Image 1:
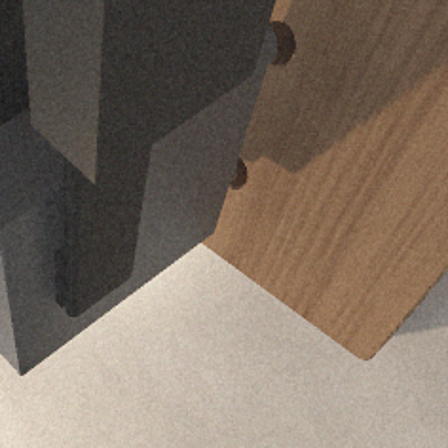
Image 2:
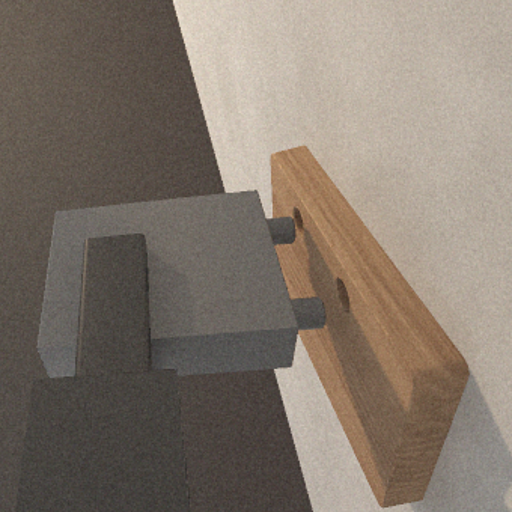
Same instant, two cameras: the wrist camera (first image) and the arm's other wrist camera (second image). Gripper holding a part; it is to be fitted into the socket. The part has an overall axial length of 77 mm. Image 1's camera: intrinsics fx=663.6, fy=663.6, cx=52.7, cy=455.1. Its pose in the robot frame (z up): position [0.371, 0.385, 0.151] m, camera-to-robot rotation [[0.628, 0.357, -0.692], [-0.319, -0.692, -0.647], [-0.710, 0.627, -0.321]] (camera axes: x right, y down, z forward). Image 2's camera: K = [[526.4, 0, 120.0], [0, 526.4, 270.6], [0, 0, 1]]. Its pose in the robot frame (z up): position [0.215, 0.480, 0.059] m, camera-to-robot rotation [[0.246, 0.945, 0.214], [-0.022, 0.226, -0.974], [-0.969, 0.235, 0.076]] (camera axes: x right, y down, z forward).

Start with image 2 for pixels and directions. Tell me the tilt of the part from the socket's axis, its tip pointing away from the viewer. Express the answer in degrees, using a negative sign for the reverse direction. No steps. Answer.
-1
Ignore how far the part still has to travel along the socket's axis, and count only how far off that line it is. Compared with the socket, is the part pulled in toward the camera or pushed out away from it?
Pulled in
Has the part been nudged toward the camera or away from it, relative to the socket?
Toward it
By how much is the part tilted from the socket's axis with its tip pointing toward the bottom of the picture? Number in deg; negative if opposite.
8
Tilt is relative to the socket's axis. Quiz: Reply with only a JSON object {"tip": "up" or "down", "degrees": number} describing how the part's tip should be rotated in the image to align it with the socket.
{"tip": "up", "degrees": 8}
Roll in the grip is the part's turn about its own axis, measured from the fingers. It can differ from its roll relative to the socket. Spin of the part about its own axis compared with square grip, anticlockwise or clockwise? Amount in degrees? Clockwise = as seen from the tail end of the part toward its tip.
0°
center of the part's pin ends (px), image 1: (242, 108)
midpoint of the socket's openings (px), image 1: (252, 114)
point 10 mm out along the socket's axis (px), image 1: (226, 133)
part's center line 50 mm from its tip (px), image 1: (81, 222)
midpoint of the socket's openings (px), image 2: (318, 255)
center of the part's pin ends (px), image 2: (306, 267)
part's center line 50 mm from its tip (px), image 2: (139, 283)
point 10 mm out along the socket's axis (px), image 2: (285, 262)
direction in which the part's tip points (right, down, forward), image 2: [0.99, -0.09, -0.09]
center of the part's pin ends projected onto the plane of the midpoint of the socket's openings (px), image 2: (323, 263)
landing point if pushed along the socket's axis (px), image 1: (256, 98)
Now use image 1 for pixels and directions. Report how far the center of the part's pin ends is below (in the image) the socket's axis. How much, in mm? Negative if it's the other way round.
-2.3
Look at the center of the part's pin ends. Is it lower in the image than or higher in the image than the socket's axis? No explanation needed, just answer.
higher
